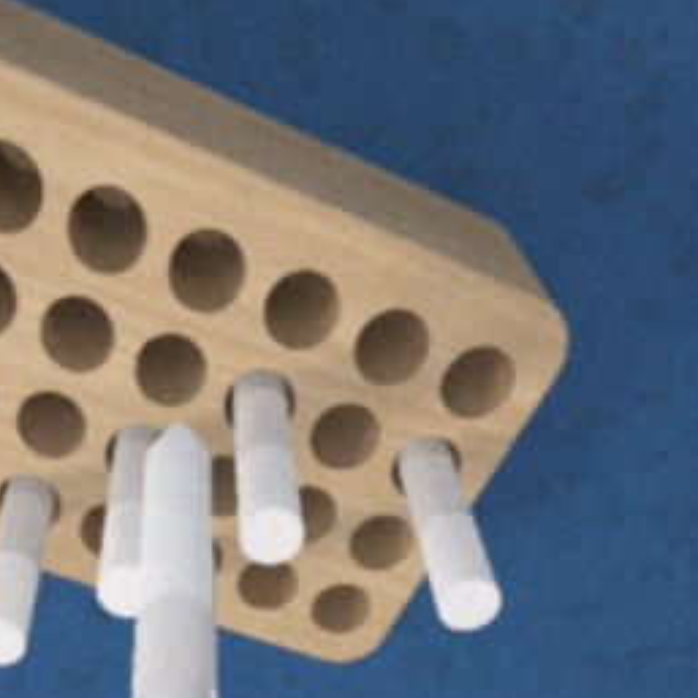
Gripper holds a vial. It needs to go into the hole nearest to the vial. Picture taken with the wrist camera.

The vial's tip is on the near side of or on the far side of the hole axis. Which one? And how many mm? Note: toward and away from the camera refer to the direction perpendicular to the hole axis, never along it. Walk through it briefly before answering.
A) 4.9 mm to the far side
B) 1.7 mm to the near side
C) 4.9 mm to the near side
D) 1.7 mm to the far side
Tip at (179, 428), hole at (170, 371)
Gap along the axis ≈ 29.2 mm
Pushed straight in, it lands at (182, 338)
Its miss has a component of 32.8 px to the near side
Scale that way ≈ 6.67 px/mm
Offset = 32.8 / 6.67 = 4.9 mm
Final answer: C
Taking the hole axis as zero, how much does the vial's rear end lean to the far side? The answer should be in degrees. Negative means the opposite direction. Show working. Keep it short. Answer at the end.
If it were straight, the vial would be seen about 26° from end-on
It's seen about 34° from end-on
Its rear end leans 34 - 26 = 8° to the far side, so its tip points to the near side
Final answer: 8
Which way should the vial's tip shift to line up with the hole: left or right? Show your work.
Tip at (179, 428), hole at (170, 371)
Gap along the axis ≈ 29.2 mm
Pushed straight in, it lands at (182, 338)
Its miss has a component of 10.0 px right
Scale that way ≈ 6.52 px/mm
Offset = 10.0 / 6.52 = 1.5 mm
Final answer: left
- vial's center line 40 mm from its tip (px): (173, 654)
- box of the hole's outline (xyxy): [134, 332, 207, 407]
